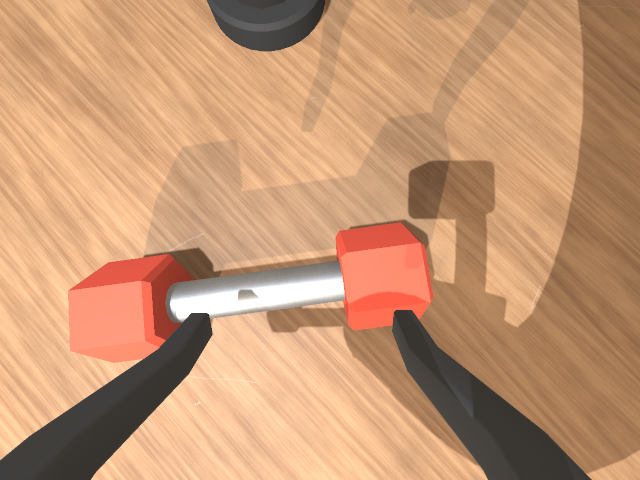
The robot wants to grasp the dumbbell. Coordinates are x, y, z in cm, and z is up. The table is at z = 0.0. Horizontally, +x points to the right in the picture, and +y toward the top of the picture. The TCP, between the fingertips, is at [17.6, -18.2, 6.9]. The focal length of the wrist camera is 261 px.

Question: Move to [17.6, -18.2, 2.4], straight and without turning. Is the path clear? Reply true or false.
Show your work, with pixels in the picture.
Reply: Path of the gripper's tip: [301, 323] to [308, 307]
Height above the table: 6.9 cm to 2.4 cm
After 1.9 cm, a finger hits the dumbbell at [383, 308].
Answer: false
